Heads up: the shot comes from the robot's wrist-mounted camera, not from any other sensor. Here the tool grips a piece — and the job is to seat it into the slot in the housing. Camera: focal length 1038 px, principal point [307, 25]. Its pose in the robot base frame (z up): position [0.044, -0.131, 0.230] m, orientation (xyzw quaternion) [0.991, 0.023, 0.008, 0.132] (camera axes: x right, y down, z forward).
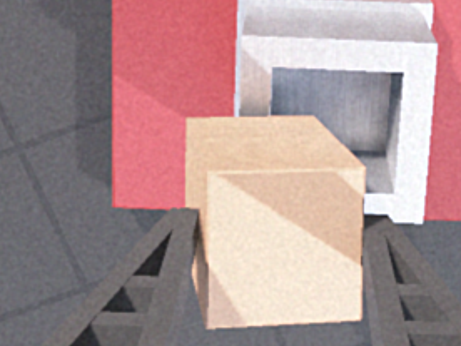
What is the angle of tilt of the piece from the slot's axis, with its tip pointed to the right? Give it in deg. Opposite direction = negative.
-10
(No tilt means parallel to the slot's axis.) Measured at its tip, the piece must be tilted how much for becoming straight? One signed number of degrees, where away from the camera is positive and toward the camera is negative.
-9°
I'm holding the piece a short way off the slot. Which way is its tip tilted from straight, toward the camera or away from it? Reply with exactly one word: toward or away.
away
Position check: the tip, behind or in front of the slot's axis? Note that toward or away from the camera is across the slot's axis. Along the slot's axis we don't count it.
Behind
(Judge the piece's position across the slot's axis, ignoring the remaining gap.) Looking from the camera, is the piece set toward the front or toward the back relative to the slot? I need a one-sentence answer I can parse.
It is set toward the back.
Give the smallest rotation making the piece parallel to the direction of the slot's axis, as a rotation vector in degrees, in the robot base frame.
[9, -10, 0]
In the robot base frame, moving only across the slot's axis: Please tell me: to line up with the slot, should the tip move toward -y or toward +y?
+y
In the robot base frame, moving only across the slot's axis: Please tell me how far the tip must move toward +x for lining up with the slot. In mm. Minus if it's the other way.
+16
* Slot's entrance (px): [334, 131]
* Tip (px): [249, 179]
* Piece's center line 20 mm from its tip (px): [264, 208]
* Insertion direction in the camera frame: [-0.01, -0.26, 0.96]
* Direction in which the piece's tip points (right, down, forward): [-0.19, -0.11, 0.98]
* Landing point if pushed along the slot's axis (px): [250, 167]
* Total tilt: 14 degrees
